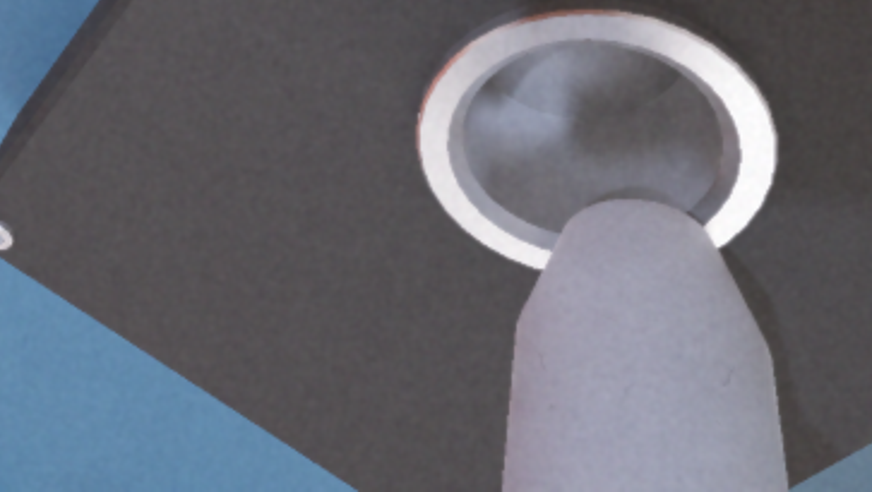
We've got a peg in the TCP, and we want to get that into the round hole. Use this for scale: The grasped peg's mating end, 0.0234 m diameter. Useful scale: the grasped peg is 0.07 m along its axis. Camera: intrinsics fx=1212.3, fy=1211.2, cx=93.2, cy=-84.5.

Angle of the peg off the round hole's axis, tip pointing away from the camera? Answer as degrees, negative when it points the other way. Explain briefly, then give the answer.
Tip at [637, 254]
20 mm back along its center line: [639, 404]
If it were straight, that would be at [655, 400]
The difference has a component of 5.5 px away from the camera
At about 7.57 px/mm, that's 5.5 / 7.57 = 0.7 mm
Its tail end leans asin(0.7 / 20) = 2° that way, so its tip points toward the camera
Answer: -2

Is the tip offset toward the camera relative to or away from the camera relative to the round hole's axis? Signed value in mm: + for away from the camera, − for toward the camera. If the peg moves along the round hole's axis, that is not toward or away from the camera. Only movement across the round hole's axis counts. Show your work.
Tip at [637, 254], round hole at [589, 153]
Gap along the axis ≈ 0.8 mm
Pushed straight in, it lands at [636, 249]
Its miss has a component of 96.5 px away from the camera
Scale that way ≈ 7.32 px/mm
Offset = 96.5 / 7.32 = 13.2 mm
Answer: 13.2

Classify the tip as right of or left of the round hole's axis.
Right

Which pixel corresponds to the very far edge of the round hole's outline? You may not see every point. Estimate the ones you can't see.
[599, 247]

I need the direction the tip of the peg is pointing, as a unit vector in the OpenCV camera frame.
[0.34, -0.50, 0.79]

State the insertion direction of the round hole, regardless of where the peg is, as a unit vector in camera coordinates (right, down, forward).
[0.29, -0.46, 0.84]
